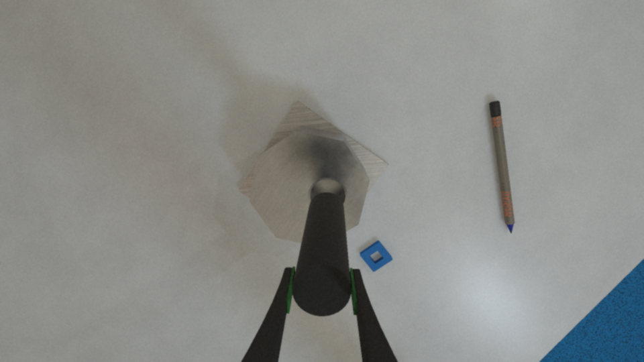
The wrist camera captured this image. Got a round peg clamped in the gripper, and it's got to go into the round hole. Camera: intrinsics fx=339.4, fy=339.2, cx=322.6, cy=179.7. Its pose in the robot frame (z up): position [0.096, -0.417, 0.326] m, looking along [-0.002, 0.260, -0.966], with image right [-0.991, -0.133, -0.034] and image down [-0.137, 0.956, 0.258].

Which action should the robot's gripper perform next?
It's lined up and straight, so slide it straight in.
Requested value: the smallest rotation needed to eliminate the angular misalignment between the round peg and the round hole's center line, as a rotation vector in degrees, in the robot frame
[0, 0, 0]
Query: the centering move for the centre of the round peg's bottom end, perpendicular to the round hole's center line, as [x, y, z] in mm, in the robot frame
[-0.4, 0.2, 0.0]
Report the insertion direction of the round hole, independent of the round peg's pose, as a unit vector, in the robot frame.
[0.00, 0.00, -1.00]
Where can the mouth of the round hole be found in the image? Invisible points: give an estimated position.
(327, 196)
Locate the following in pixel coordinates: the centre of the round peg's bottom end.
(326, 209)
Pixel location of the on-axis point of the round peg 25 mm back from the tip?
(325, 221)
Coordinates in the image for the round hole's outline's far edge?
(326, 213)
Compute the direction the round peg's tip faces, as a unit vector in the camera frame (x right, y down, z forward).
[0.03, -0.26, 0.97]
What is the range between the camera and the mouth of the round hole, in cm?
28.9 cm
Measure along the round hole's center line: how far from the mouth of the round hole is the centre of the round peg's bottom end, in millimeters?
Unclear from this far: probably 21 to 51 mm. A closer look would help.
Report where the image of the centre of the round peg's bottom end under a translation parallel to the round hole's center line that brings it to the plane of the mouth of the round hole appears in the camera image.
(327, 196)
